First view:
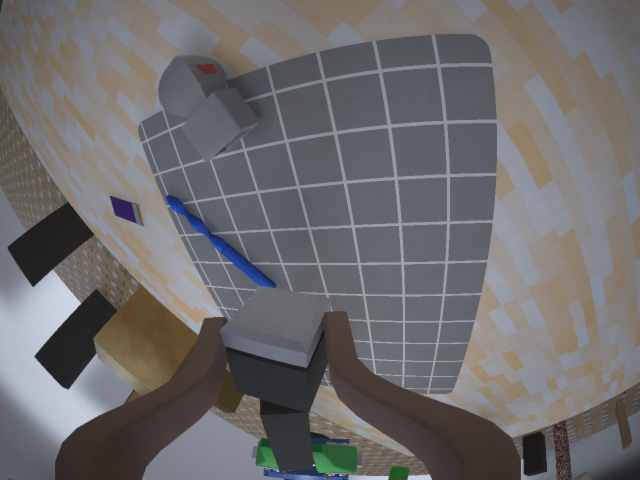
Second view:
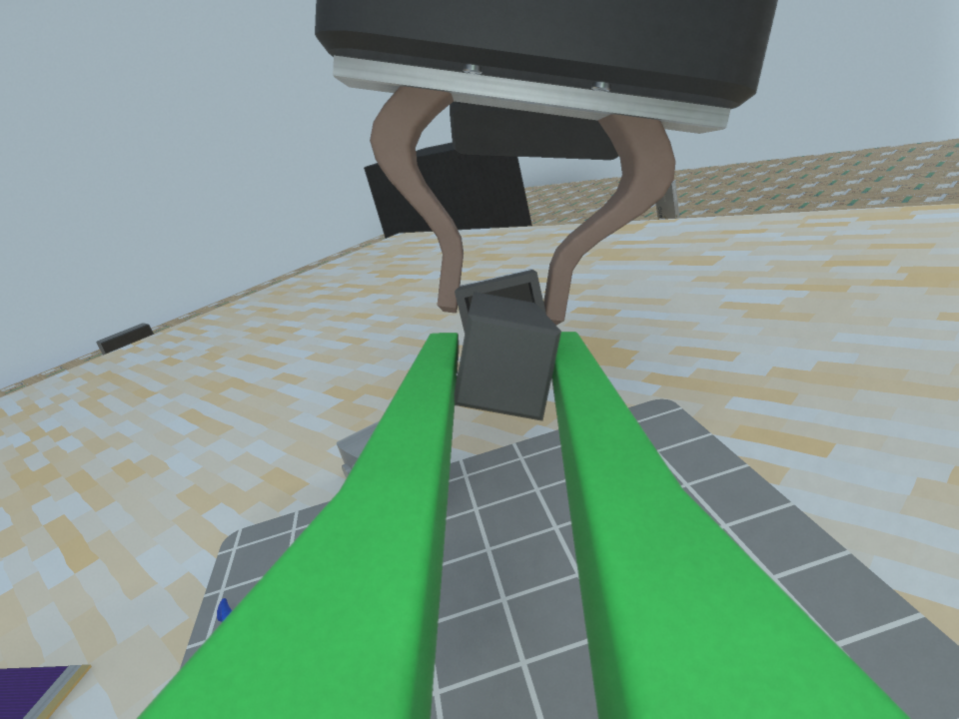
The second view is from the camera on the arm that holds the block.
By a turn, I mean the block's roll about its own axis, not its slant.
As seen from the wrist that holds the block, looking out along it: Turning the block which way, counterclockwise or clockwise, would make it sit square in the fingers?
counterclockwise

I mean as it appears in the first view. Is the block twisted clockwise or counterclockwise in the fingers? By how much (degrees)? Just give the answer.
11 degrees counterclockwise
